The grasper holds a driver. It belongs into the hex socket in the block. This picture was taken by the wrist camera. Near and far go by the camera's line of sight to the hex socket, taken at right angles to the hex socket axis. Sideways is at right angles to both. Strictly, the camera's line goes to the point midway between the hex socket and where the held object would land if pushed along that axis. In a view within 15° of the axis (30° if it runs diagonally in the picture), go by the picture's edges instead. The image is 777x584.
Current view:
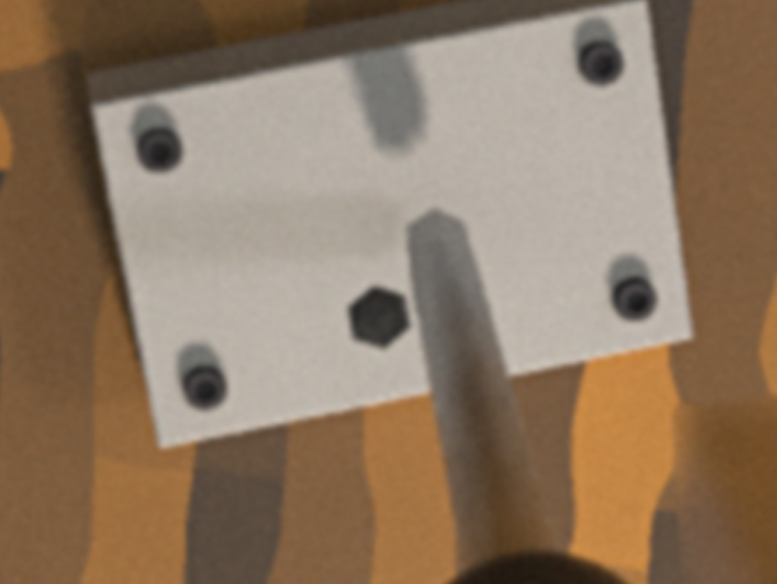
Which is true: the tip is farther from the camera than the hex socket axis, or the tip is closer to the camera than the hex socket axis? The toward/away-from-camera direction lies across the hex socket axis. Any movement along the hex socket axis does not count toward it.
Closer
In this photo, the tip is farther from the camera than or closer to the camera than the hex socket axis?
Closer
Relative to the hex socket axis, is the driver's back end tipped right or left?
Left
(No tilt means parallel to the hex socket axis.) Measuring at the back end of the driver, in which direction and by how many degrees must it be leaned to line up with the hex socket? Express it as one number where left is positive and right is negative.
-6.1°
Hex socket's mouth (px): x=379, y=317
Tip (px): x=436, y=238
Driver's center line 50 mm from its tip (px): x=484, y=449
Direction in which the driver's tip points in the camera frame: [0.00, -0.22, 0.97]
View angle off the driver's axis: 18.3°
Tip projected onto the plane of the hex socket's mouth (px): x=426, y=223
